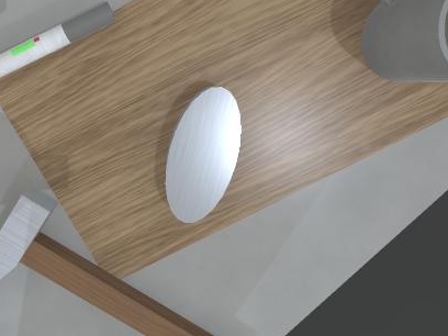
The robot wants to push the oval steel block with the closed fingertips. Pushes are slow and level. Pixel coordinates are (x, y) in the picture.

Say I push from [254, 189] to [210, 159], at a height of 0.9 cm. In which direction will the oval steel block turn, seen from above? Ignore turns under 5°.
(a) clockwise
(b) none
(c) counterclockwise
b
